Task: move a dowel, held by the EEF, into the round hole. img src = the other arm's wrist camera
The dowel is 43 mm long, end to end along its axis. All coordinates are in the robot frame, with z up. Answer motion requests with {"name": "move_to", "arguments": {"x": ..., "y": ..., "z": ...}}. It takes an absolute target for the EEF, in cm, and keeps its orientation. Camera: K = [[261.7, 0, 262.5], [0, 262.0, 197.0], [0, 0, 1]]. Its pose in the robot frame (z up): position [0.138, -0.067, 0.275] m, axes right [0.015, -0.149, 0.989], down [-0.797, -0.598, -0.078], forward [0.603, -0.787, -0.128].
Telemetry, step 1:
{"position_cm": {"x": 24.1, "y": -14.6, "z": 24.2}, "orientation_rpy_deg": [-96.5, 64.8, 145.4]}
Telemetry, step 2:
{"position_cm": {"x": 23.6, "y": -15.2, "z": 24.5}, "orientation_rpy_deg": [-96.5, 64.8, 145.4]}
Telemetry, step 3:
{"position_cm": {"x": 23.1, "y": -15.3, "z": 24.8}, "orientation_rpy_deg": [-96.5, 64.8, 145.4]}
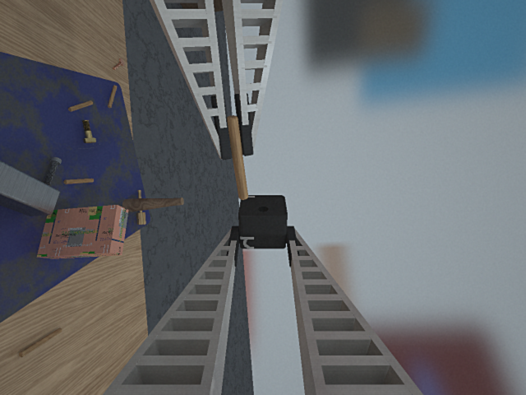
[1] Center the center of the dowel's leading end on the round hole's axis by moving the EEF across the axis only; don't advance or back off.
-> {"name": "move_to", "arguments": {"x": 23.4, "y": -15.6, "z": 25.8}}
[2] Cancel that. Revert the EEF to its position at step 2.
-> {"name": "move_to", "arguments": {"x": 23.6, "y": -15.2, "z": 24.5}}
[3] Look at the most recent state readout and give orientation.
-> [-96.5, 64.8, 145.4]
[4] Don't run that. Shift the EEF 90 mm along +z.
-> {"name": "move_to", "arguments": {"x": 23.1, "y": -15.3, "z": 33.8}}
